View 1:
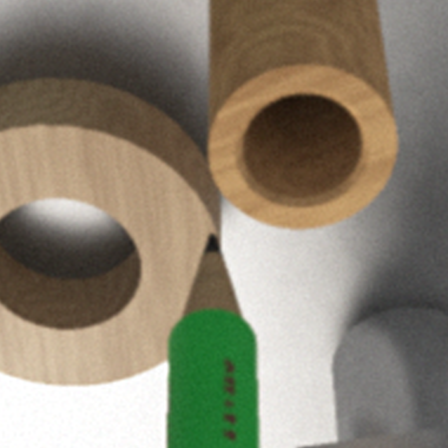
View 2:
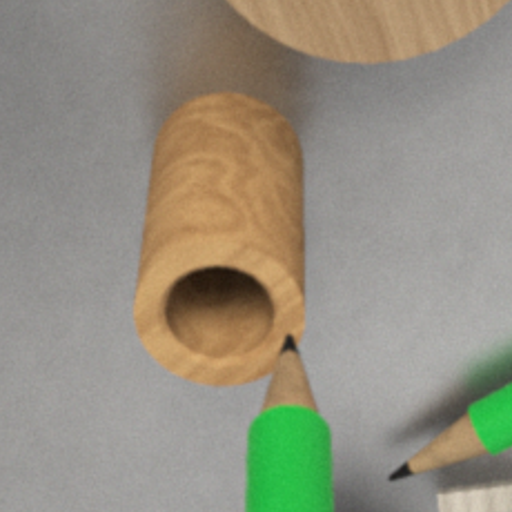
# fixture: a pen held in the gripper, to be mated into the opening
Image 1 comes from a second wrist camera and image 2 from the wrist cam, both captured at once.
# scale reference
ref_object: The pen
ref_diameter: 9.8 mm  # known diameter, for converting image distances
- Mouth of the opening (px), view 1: [302, 151]
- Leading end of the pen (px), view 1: [212, 236]
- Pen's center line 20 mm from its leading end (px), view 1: [212, 347]
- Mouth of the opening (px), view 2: [219, 317]
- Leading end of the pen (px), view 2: [289, 336]
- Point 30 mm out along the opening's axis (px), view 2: [211, 465]
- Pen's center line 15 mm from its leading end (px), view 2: [289, 413]
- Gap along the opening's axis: 13 mm
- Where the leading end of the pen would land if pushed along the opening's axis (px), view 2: [289, 276]
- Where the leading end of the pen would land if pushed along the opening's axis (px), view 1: [212, 172]
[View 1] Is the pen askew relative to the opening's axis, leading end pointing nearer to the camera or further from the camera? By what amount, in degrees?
0°
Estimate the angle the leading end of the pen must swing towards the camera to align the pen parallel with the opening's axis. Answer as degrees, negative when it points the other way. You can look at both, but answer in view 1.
0
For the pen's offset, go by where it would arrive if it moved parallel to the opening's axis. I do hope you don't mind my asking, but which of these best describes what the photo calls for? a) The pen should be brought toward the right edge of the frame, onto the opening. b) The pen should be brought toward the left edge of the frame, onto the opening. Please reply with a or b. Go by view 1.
a
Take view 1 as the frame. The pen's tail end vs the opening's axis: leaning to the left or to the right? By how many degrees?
0°
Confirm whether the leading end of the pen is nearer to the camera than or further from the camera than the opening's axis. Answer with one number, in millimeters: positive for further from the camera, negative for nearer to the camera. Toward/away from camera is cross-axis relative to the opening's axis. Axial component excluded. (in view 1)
+2
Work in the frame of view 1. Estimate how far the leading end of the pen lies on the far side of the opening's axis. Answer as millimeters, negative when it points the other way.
+2
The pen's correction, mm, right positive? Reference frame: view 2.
-9 mm
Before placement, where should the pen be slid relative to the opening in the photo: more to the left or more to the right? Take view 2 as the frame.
It should be slid more to the left.
